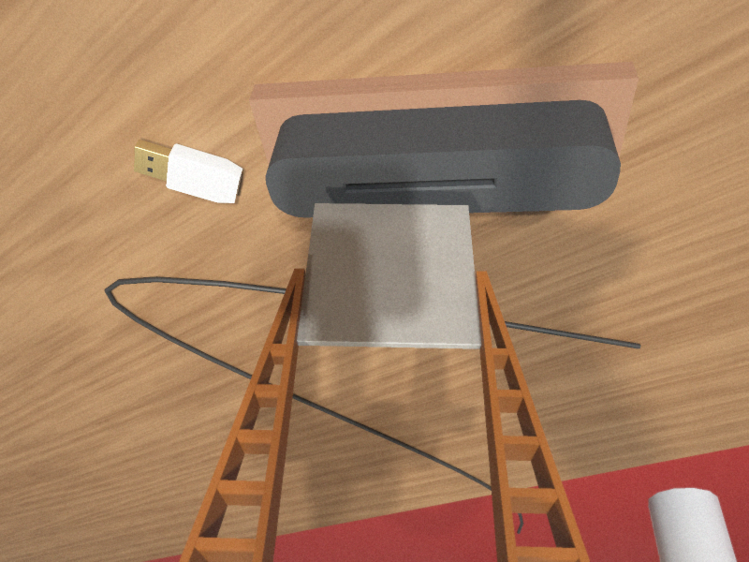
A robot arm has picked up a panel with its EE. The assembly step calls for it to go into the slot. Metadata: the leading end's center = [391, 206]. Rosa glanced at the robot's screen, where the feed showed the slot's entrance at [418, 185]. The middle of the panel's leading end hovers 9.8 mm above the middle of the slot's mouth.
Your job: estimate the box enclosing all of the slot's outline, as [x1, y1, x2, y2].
[345, 179, 494, 191]
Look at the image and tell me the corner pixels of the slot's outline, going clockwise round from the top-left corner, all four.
[345, 185], [494, 179], [494, 186], [346, 191]
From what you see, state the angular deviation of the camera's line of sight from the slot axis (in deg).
40
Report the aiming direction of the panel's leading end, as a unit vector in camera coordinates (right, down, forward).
[0.03, -0.78, 0.62]
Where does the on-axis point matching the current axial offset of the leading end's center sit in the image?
[417, 208]
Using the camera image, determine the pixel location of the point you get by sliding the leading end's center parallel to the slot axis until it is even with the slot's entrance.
[393, 183]
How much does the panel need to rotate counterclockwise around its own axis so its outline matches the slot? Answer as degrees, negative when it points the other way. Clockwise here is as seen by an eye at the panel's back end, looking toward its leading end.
6
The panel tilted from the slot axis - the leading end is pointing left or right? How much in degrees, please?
3° left
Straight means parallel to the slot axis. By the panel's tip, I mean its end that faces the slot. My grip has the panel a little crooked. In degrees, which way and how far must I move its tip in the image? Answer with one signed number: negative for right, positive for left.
-3°
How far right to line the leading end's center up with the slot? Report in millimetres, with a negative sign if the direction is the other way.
7.6
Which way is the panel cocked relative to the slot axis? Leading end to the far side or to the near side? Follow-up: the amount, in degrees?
2° to the near side
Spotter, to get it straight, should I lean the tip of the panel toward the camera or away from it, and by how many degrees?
Away from the camera, 2°
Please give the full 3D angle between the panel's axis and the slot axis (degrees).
4
